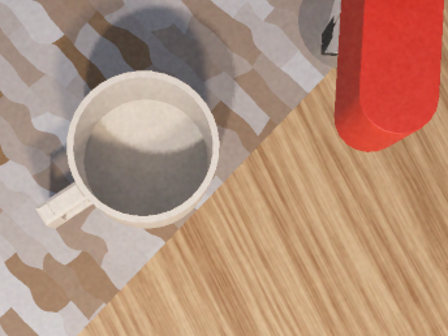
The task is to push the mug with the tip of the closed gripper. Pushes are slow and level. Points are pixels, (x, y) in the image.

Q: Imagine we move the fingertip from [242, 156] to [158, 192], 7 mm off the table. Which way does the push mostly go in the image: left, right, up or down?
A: left

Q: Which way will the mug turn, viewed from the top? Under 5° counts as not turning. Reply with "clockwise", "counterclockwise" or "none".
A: clockwise
